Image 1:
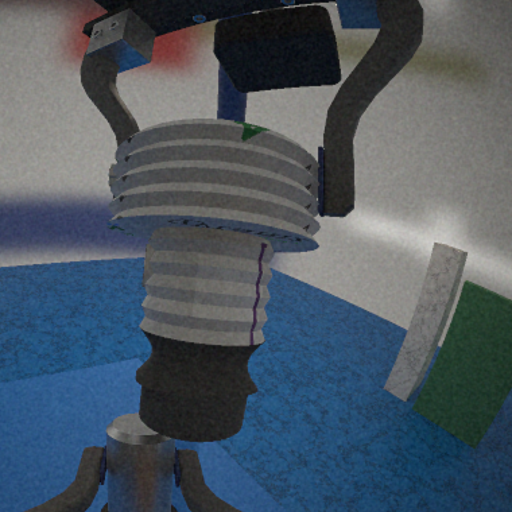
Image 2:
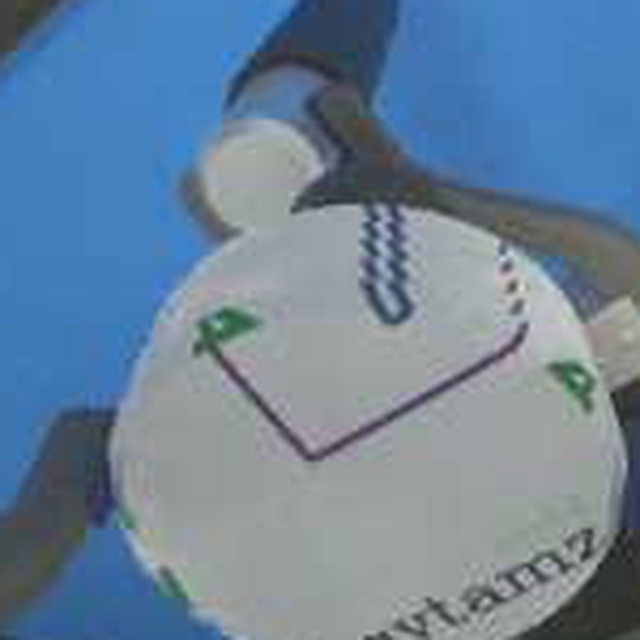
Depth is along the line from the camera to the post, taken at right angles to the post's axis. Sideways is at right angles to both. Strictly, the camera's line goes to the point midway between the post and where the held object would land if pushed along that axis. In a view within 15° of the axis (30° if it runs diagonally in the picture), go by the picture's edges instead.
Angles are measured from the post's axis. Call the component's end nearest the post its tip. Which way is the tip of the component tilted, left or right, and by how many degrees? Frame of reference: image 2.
Left, 4 degrees

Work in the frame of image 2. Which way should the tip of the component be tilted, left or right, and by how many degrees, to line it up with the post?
Right, 4 degrees

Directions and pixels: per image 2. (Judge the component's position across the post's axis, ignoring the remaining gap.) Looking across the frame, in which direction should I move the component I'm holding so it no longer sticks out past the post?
To the left.

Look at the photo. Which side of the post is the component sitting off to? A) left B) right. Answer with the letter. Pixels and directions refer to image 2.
B
